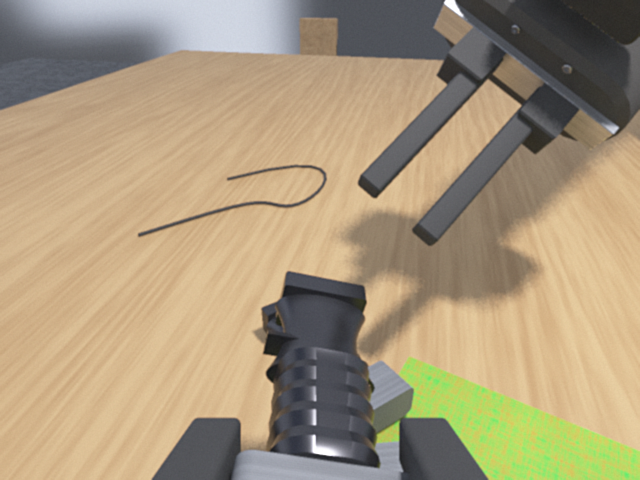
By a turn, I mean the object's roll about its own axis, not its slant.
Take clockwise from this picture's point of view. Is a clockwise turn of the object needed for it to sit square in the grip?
No

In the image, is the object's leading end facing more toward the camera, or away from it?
Away

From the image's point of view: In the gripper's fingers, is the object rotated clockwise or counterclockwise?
Clockwise
